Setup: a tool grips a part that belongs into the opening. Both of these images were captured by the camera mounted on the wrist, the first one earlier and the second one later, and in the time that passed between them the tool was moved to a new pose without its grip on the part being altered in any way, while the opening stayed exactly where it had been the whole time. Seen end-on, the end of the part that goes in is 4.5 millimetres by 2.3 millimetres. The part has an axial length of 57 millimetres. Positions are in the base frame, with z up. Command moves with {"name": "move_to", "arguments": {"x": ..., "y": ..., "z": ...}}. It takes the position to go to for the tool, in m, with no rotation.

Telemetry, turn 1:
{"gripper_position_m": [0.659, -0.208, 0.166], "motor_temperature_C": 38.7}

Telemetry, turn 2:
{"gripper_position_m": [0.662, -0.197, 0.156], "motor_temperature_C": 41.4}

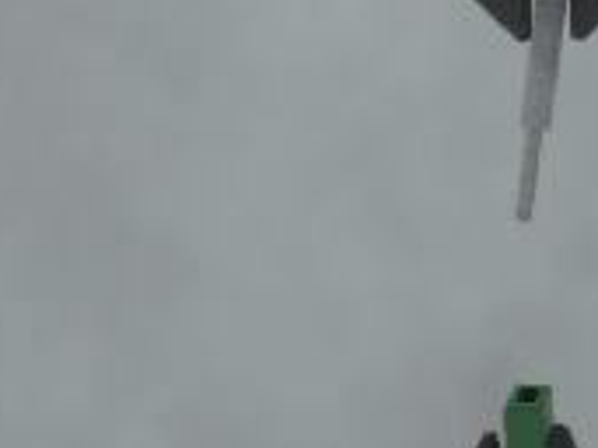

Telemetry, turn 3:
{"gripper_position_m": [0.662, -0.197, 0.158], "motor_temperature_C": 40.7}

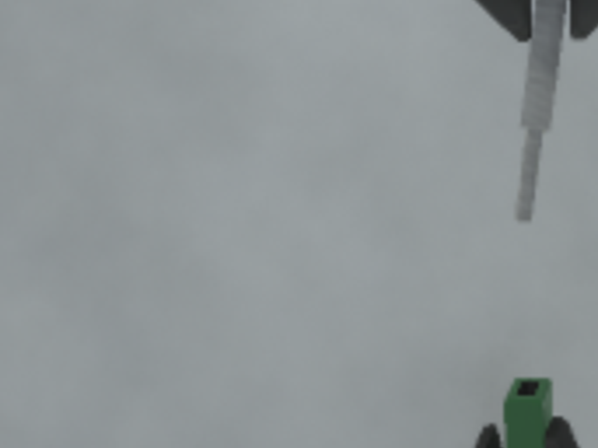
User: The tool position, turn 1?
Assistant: [0.659, -0.208, 0.166]
